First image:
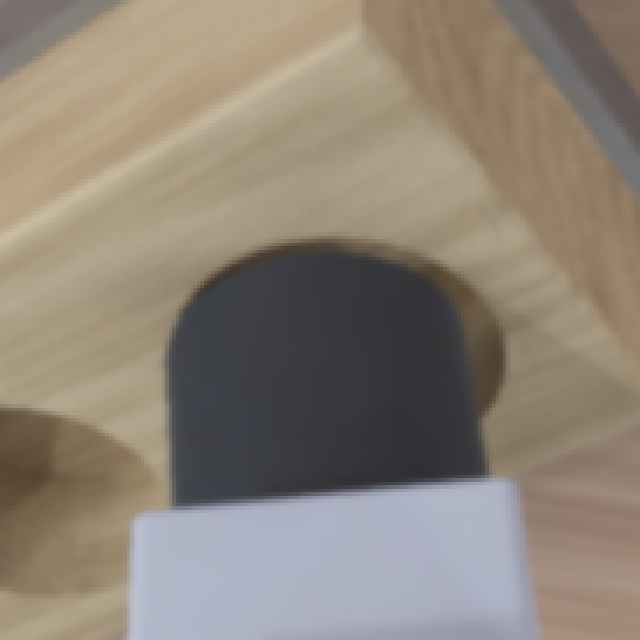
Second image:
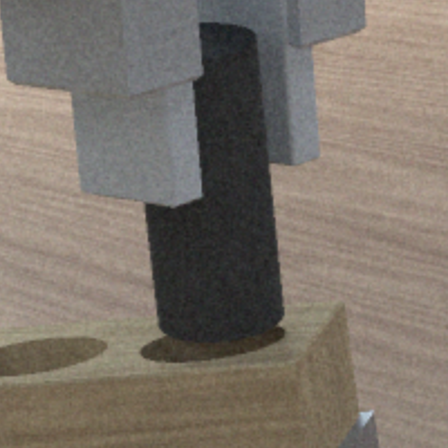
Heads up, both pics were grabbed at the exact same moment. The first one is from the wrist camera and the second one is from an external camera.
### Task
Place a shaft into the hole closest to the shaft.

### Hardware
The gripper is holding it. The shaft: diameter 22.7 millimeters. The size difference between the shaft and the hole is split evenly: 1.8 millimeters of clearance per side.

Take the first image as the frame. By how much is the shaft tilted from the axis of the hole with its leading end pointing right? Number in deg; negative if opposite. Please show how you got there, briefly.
Leading end at [314, 357]
10 mm back along its center line: [326, 462]
If it were straight, that would be at [306, 457]
The difference has a component of 19.6 px right
At about 13.94 px/mm, that's 19.6 / 13.94 = 1.4 mm
Its back end leans asin(1.4 / 10) = 8° that way, so its leading end points left
Final answer: -8
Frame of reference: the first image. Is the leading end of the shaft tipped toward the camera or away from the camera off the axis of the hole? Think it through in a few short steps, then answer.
Leading end at [314, 357]
10 mm back along its center line: [326, 462]
If it were straight, that would be at [306, 457]
The difference has a component of 5.4 px away from the camera
At about 9.16 px/mm, that's 5.4 / 9.16 = 0.6 mm
Its back end leans asin(0.6 / 10) = 3° that way, so its leading end points toward the camera
Final answer: Toward
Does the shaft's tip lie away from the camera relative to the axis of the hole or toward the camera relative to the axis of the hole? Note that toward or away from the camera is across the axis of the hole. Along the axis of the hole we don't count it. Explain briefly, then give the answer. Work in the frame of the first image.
The first image: leading end at [314, 357], hole at [335, 364]
The second image: leading end at [221, 318], hole at [212, 342]
Let g be the gap along the axis, d the offset away from the first image's camera, and s the offset to the right in the first image
s ≈ -1.7 mm
In the first image it looks -0.4 mm out along the axis: 0.72 g + 0.7 d + 0.01 s = -0.4
In the second image it looks 4.0 mm out along the axis: 0.97 g - 0.14 d - 0.19 s = 4.0
Solving: g = 3.2 mm, d = -3.9 mm
Final answer: Toward
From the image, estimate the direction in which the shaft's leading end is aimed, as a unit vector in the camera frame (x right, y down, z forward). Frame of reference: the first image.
[-0.03, -0.82, 0.58]
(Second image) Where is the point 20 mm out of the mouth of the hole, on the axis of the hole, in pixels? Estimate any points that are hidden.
[196, 233]
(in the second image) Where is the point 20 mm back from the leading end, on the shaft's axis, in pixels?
[210, 213]
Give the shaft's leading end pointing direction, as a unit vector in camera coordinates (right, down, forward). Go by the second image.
[0.05, 0.91, 0.40]
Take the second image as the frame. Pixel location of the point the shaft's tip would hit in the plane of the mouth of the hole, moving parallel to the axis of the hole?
[224, 335]
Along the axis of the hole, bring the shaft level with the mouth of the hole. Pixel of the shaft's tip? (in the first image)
[316, 327]
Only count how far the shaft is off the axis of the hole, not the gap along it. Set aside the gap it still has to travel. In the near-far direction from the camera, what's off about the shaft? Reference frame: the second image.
It's too far from the camera.
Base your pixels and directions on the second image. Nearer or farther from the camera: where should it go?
nearer
